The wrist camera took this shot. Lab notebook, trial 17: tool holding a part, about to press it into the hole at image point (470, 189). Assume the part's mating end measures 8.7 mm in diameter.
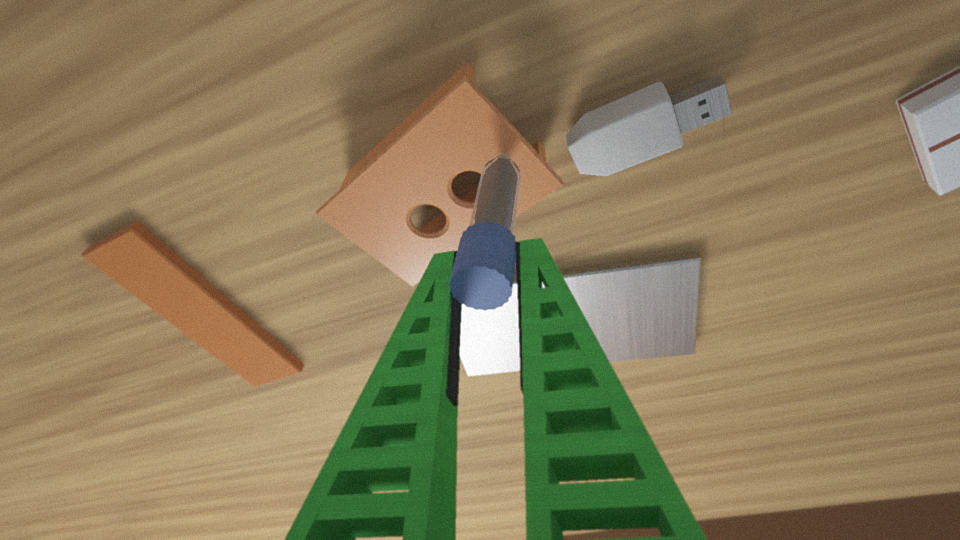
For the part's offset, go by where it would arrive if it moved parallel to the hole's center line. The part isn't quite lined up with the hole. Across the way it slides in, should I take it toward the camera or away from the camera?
away

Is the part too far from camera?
No

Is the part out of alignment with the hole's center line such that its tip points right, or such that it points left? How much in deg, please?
4 degrees right

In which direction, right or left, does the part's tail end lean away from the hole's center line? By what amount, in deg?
4 degrees left

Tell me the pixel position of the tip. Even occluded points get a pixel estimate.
[504, 156]

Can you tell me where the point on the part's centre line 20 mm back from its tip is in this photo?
[495, 207]

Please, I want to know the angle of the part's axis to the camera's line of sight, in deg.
31

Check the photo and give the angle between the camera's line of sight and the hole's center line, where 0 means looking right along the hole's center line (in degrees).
34

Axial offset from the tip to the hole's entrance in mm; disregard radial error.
0.2 mm

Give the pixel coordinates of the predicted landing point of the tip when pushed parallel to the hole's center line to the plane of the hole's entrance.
[504, 156]

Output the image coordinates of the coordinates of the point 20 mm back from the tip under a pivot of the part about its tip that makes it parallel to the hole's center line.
[502, 206]

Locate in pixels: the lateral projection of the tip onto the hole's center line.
[470, 189]
